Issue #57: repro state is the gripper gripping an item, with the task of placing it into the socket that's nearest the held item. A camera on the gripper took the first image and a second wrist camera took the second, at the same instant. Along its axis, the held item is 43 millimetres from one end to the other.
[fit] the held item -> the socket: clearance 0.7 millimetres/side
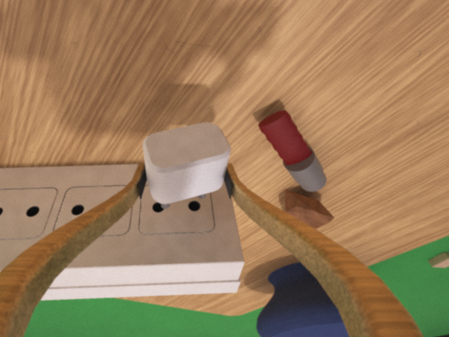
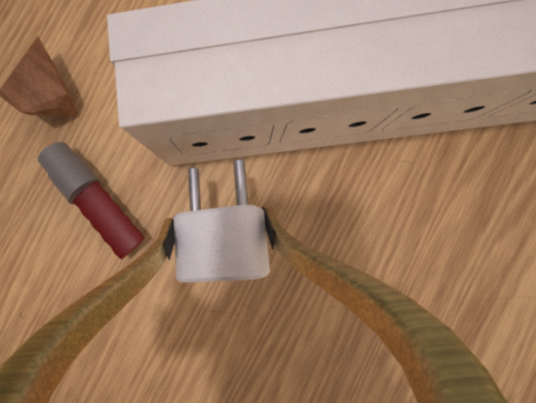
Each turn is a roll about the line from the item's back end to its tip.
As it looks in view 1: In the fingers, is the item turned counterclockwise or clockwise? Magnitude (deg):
18° counterclockwise
